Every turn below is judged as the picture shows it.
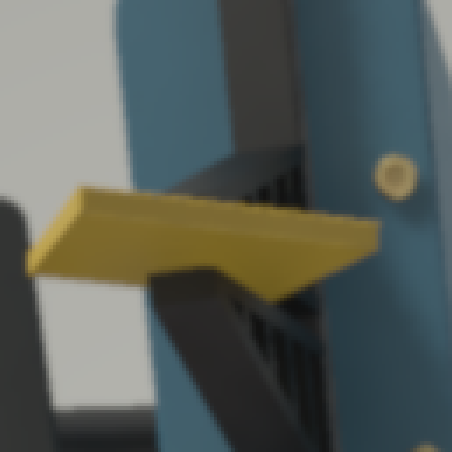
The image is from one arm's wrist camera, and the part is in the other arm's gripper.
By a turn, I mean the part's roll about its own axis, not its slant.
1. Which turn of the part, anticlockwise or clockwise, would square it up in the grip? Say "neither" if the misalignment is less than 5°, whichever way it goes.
Anticlockwise
